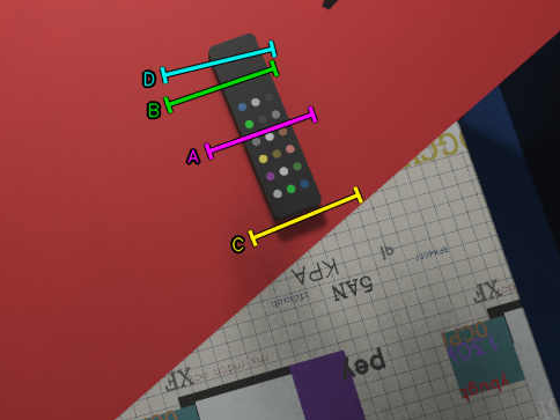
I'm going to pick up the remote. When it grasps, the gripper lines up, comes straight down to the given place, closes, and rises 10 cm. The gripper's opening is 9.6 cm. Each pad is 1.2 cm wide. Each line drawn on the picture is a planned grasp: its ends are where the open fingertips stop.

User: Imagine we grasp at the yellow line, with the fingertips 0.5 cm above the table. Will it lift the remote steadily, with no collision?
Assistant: No
